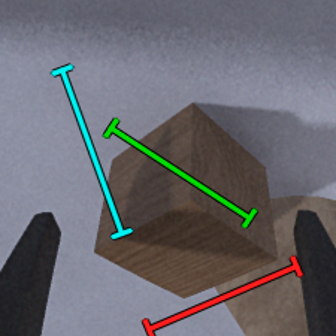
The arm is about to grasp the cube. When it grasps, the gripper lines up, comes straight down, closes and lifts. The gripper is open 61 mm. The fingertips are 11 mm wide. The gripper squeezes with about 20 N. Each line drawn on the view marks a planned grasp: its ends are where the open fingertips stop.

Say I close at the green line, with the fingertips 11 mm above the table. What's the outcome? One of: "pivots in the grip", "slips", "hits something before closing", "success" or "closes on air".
success
